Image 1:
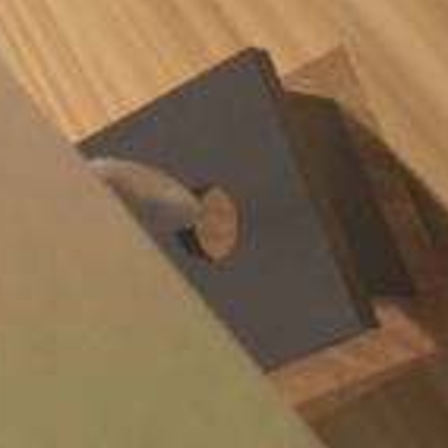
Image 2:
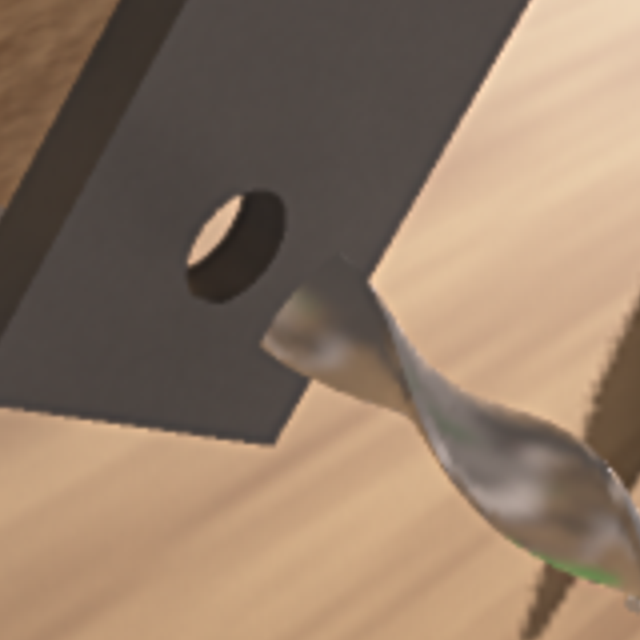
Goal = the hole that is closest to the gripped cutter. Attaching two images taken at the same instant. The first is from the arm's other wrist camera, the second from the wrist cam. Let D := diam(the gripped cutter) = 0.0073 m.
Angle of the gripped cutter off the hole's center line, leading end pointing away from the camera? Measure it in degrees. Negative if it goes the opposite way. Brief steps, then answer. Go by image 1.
If it were straight, the gripped cutter would be seen about 35° from end-on
It's seen about 36° from end-on
Its rear end leans 36 - 35 = 1° away from the camera, so its leading end points toward the camera
=> -1
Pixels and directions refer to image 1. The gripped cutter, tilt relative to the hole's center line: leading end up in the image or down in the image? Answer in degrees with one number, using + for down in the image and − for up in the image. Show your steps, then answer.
Leading end at [177, 214]
10 mm back along its center line: [120, 195]
If it were straight, that would be at [120, 211]
The difference has a component of 15.7 px up in the image
At about 10.29 px/mm, that's 15.7 / 10.29 = 1.5 mm
Its rear end leans asin(1.5 / 10) = 9° that way, so its leading end points down in the image
=> 9
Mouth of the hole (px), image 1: [205, 223]
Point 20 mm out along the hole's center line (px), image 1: [90, 218]
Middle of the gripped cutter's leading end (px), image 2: [302, 300]
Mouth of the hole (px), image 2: [237, 247]
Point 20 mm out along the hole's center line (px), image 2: [477, 426]
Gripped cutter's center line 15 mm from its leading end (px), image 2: [493, 449]
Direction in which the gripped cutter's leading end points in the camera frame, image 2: [-0.78, -0.60, 0.17]
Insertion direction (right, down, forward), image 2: [-0.76, -0.56, 0.32]
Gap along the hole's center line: 5.3 mm
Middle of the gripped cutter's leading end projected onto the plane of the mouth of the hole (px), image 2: [240, 254]
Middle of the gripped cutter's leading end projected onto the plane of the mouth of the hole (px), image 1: [205, 215]
